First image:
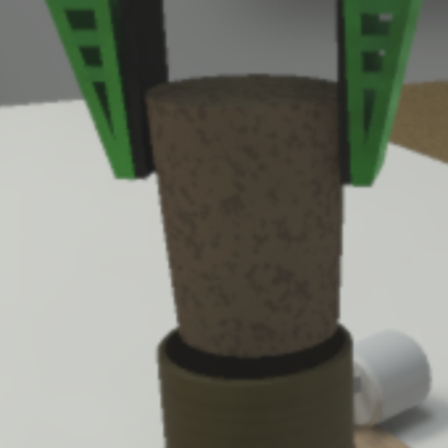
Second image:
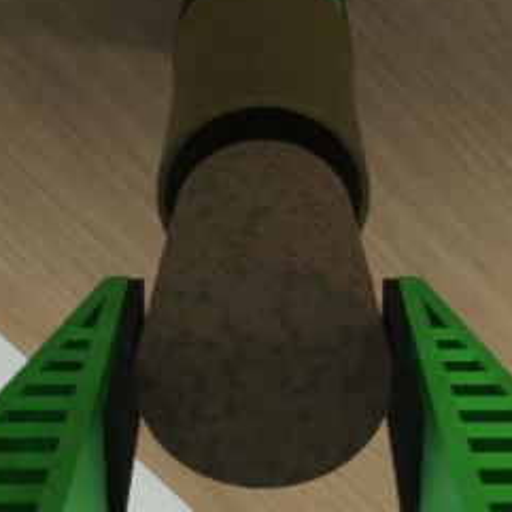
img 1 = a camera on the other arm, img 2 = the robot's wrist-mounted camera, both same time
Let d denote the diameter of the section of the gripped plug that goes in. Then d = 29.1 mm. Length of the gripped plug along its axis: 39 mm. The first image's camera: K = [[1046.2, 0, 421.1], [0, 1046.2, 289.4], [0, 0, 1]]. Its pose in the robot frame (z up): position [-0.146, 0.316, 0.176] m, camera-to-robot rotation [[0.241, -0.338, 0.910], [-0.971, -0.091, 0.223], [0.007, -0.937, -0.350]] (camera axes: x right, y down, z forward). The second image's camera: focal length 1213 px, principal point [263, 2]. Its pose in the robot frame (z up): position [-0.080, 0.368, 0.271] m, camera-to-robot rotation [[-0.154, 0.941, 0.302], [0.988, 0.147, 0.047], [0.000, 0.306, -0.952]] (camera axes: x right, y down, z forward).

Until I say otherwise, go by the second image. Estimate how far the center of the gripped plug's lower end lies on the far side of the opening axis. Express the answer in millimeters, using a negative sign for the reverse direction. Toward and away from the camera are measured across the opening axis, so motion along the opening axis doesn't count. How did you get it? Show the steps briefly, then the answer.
The second image: leading end at [263, 222], opening at [263, 197]
The first image: leading end at [259, 324], opening at [256, 341]
Let g be the gap along the axis, d the offset away from the second image's camera, and s the offset to the right in the second image
s ≈ 0.0 mm
In the second image it looks 3.5 mm out along the axis: 0.45 g + 0.89 d = 3.5
In the first image it looks 2.8 mm out along the axis: 0.92 g + 0.38 d + 0.1 s = 2.8
Solving: g = 1.8 mm, d = 3.0 mm
Final answer: 3.0
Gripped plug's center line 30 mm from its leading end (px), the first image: [250, 149]
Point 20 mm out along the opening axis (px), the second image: [263, 266]
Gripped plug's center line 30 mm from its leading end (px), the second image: [263, 336]
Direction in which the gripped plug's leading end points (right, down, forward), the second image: [0.00, -0.31, 0.95]
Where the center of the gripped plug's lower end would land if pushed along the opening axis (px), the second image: [263, 216]
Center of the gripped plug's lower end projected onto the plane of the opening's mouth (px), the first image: [260, 334]
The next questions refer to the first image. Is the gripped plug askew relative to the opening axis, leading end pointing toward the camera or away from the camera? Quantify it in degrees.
0 deg
